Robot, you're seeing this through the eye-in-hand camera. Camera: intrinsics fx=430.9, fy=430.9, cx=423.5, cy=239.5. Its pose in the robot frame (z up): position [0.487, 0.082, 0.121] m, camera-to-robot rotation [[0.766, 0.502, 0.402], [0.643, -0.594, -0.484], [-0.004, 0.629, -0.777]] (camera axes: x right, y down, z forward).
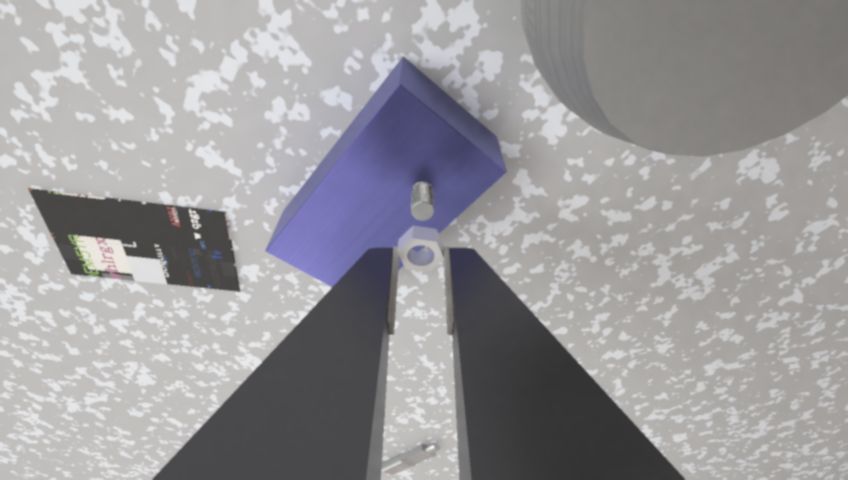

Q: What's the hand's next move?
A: Move the grasped component 2.9 mm toward the camera. Then push it straight on.

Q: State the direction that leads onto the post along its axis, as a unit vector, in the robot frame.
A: [0.00, 0.00, -1.00]

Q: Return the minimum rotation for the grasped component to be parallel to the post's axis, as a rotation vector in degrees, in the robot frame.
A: [0, 0, 0]

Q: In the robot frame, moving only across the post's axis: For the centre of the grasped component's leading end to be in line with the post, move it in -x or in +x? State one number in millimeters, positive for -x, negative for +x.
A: 1.7

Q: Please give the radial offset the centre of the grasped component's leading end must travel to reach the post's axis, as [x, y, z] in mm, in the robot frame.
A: [-1.7, 2.4, 0.0]
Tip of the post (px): (422, 211)
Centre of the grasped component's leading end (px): (421, 242)
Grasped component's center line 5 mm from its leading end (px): (420, 255)
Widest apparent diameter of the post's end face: 23 px
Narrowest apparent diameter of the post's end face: 19 px
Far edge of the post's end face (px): (422, 220)
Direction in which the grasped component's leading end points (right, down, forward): [0.01, -0.63, 0.78]
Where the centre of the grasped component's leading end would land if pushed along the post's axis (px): (421, 220)
